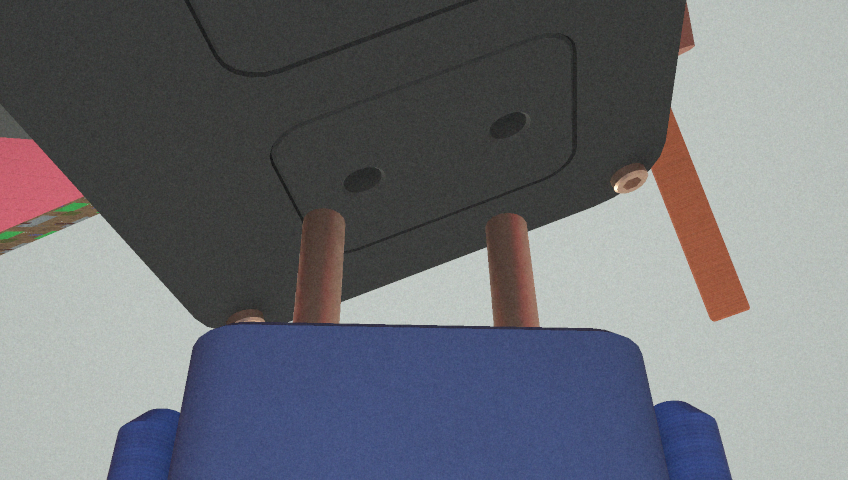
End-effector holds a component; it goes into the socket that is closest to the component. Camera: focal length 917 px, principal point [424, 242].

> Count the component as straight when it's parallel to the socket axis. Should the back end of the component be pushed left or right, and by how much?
Right, 14°

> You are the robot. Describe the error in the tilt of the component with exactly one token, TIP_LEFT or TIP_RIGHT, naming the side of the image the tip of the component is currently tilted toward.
TIP_RIGHT

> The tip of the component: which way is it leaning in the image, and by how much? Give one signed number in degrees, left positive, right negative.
-14°

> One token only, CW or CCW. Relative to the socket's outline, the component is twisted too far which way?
CW

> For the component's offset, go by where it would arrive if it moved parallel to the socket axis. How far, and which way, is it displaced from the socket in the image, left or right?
5.1 mm left

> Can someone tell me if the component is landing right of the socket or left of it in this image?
It's landing left of it.

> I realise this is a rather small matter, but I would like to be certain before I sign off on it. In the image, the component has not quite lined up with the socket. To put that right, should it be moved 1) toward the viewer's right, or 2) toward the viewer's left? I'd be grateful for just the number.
1

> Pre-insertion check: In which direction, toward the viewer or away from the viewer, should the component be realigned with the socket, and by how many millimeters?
Away from the viewer, 10.5 mm

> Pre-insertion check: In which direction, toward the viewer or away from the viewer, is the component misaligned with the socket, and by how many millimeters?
Toward the viewer, 10.5 mm

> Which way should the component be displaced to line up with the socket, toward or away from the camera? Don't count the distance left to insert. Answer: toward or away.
away

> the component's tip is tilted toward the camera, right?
no

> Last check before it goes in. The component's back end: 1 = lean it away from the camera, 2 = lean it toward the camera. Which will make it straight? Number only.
1
